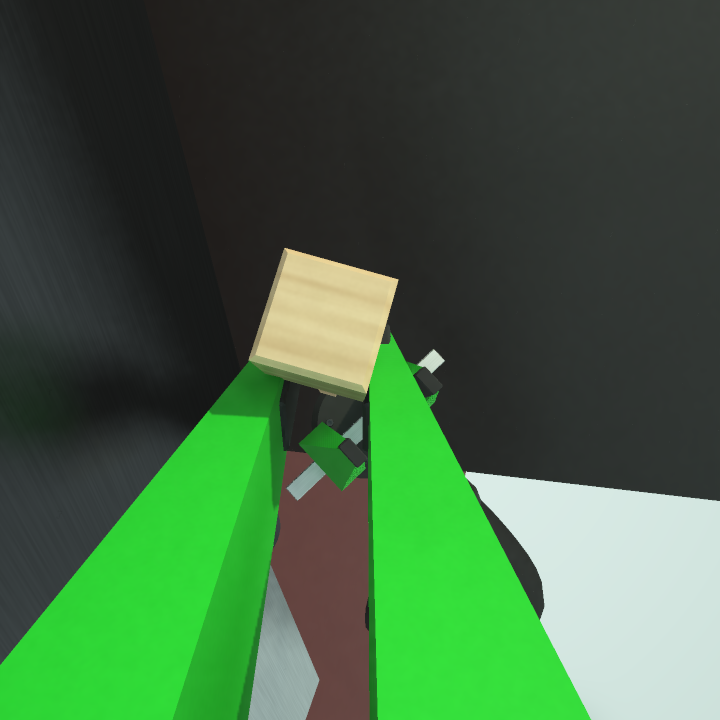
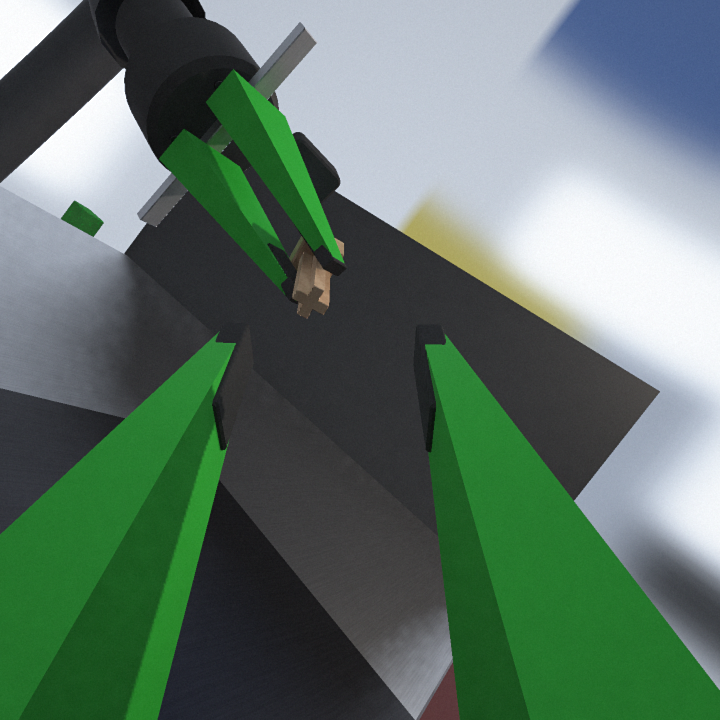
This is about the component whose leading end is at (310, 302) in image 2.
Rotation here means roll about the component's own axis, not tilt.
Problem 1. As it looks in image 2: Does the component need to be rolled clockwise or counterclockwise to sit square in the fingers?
Clockwise
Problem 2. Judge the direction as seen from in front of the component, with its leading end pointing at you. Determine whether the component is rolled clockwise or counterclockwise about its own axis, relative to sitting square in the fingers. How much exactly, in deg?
Counterclockwise, 15°
